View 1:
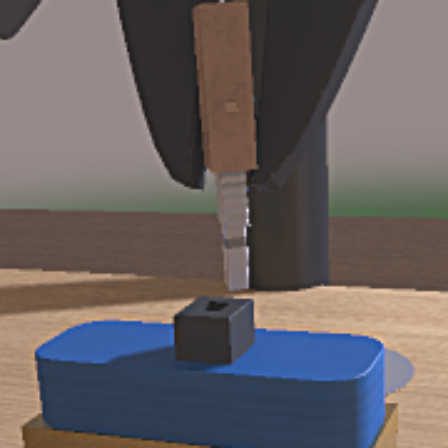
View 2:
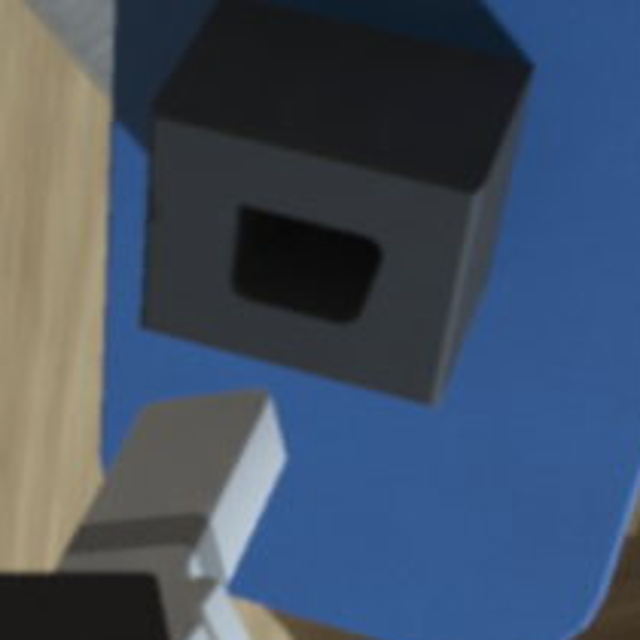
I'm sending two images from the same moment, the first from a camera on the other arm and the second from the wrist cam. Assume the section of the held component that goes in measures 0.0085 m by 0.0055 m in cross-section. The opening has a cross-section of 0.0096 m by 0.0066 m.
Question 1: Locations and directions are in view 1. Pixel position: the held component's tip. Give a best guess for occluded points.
[237, 286]
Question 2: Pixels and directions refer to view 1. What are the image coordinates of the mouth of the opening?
[213, 306]
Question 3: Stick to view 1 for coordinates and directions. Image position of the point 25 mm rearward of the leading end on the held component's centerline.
[231, 190]
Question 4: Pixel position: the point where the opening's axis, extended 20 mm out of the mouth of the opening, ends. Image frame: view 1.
[209, 233]
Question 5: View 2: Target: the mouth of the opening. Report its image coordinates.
[297, 266]
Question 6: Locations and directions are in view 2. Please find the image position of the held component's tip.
[220, 430]
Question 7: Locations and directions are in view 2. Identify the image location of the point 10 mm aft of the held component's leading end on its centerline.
[164, 543]
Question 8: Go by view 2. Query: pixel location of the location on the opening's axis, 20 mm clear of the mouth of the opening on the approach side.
[183, 496]
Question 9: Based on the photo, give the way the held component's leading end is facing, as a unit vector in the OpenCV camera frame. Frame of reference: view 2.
[0.35, -0.70, 0.62]
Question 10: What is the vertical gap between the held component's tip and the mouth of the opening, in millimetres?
6.5
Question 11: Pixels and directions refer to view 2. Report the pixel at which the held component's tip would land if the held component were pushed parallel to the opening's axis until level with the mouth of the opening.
[254, 362]
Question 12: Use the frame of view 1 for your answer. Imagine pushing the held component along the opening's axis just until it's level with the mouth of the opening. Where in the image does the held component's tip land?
[238, 310]
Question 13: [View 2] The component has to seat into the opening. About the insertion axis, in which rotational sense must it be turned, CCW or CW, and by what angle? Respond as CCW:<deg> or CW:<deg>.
CW:27
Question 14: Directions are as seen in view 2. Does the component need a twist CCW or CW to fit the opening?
It needs a 27° twist CW.
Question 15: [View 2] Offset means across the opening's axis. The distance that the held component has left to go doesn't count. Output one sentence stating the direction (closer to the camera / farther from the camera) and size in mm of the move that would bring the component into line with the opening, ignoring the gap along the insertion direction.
Move it 8.0 mm closer to the camera.
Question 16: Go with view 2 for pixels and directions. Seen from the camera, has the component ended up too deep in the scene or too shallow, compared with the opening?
Too deep
